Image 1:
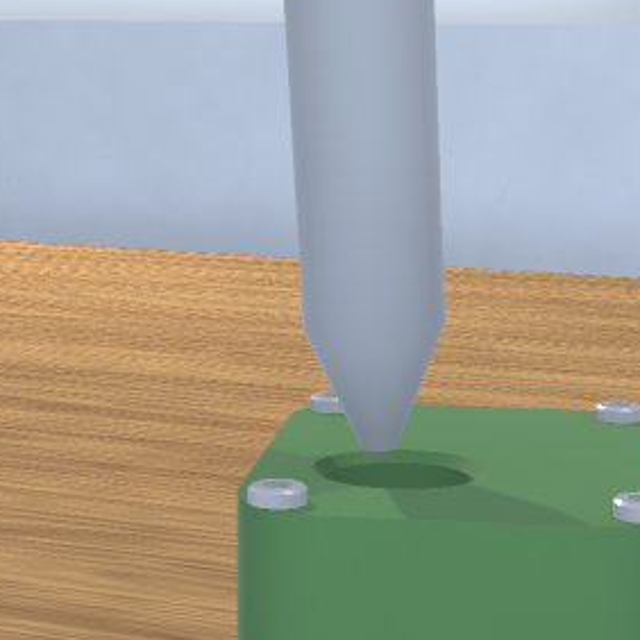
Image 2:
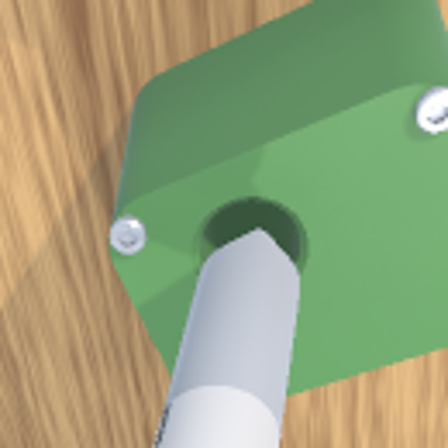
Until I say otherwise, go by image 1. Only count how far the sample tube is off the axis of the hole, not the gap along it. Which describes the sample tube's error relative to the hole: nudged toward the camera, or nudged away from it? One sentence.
It's nudged away from the camera.
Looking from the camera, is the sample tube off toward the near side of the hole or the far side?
Far side
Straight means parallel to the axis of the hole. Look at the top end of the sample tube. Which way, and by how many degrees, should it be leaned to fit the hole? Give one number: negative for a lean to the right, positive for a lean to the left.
-3°
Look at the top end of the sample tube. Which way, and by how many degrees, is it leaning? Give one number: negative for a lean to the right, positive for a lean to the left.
+3°
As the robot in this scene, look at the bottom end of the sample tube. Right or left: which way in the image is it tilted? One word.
right
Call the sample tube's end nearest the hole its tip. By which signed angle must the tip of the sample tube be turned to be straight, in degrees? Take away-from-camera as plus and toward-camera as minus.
-5°
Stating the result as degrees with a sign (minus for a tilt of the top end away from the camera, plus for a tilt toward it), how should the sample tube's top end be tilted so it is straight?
-5°
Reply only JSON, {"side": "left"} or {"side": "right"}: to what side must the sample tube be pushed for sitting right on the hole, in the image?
{"side": "right"}
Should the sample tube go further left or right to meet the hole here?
right
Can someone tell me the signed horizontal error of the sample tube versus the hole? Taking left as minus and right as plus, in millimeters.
-3 mm
